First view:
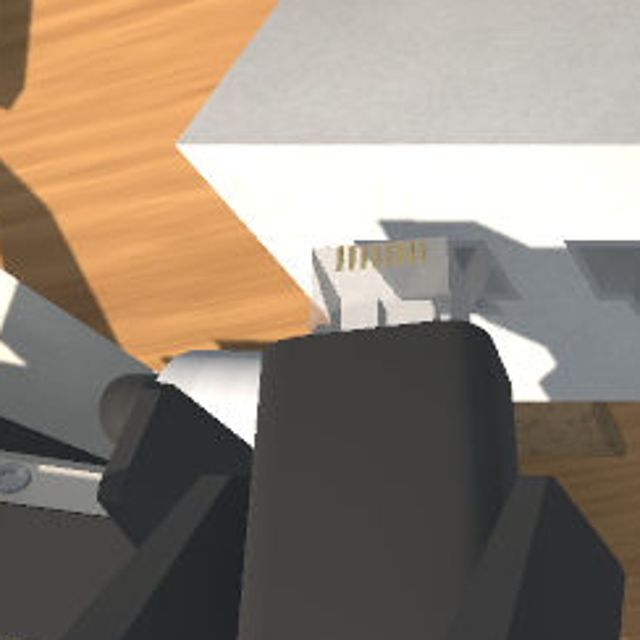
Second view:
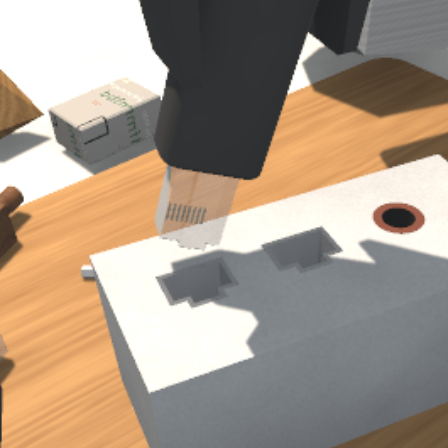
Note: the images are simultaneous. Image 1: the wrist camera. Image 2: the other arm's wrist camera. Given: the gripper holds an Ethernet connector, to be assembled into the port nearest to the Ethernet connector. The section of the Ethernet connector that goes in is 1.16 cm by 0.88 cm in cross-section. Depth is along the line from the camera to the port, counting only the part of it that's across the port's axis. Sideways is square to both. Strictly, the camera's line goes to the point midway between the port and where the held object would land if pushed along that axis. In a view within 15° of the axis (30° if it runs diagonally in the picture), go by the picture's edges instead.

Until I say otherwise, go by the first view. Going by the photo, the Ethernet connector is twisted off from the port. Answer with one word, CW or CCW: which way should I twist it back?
CCW
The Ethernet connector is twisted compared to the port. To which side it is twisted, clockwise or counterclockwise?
Clockwise
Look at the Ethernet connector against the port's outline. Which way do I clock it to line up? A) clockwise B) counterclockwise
B
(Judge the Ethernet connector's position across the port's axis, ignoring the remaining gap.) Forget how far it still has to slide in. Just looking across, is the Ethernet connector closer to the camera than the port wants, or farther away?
closer
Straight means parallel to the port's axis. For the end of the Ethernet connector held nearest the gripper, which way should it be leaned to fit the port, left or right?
left
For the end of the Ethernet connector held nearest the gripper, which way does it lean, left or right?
right
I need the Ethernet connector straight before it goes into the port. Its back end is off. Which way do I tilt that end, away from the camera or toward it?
Away from the camera.
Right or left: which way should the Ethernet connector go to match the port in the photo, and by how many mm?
Right, 4 mm
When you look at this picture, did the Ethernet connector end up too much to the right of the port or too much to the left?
left
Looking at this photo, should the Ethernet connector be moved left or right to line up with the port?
It should be moved right.
